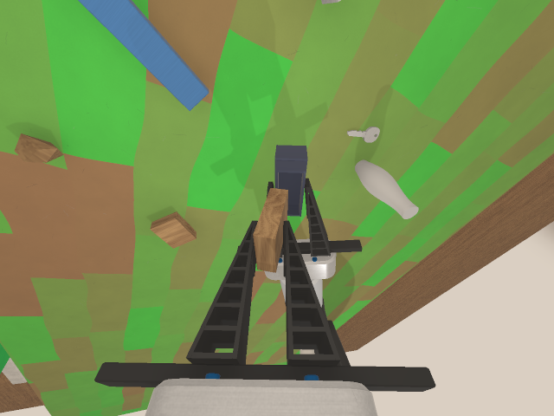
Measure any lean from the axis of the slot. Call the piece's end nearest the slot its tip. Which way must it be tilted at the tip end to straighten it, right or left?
left

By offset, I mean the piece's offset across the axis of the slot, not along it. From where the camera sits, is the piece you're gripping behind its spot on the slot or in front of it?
Behind

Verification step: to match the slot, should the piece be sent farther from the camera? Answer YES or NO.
NO

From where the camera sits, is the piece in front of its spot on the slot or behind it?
behind

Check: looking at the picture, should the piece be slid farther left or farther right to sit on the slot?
Farther right

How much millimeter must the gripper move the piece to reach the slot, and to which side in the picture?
6.9 mm to the right
